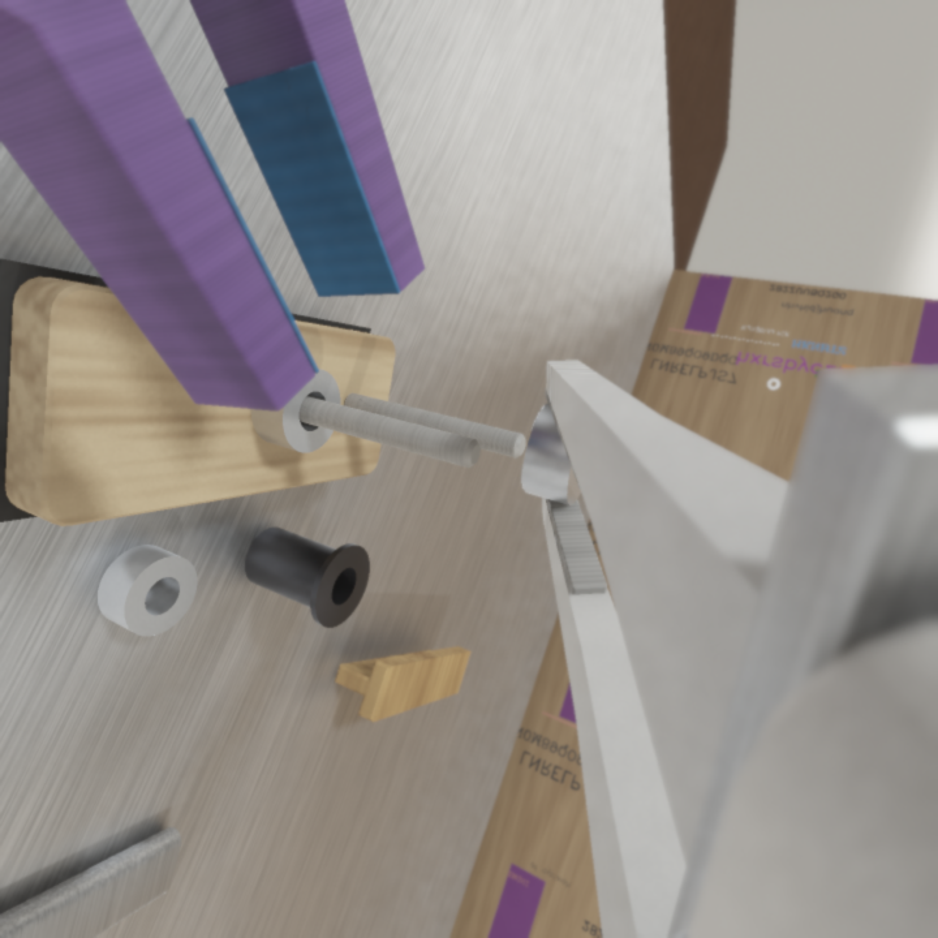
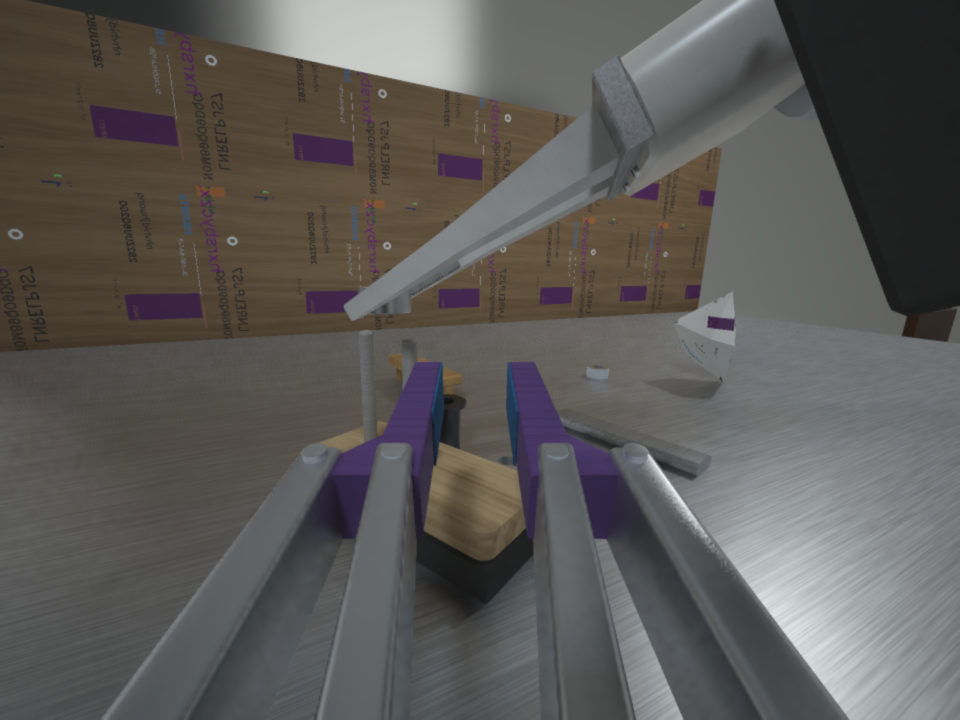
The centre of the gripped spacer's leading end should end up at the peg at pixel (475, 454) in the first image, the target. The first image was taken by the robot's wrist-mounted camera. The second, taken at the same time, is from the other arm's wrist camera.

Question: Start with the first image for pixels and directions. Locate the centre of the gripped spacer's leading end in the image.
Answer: [539, 447]
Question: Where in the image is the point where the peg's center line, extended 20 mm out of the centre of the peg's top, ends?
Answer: [562, 477]
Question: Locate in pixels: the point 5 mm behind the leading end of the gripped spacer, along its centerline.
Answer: [560, 453]
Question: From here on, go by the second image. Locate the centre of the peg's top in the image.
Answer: [409, 339]
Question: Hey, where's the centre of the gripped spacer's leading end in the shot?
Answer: [385, 312]
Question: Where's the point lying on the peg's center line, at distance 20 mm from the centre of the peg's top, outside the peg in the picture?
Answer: [408, 290]
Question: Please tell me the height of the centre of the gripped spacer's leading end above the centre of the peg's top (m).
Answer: 0.010 m
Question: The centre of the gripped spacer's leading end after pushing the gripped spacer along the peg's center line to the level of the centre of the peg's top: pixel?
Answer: [386, 337]
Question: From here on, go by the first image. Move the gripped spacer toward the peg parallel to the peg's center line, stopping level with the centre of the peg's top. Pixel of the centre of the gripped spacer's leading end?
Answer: [497, 436]
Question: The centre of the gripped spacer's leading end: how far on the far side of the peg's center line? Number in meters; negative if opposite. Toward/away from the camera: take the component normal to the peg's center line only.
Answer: 0.009
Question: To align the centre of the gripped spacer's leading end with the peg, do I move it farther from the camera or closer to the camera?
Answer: Closer
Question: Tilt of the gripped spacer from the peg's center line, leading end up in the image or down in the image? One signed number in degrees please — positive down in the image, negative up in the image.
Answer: -1
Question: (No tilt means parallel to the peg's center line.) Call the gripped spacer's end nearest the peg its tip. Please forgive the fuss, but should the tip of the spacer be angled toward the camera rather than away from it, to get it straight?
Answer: No
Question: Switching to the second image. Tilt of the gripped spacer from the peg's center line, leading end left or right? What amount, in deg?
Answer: Right, 1°
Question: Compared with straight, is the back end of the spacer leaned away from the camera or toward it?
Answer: Away from the camera
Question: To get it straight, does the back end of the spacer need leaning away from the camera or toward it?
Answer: Toward the camera
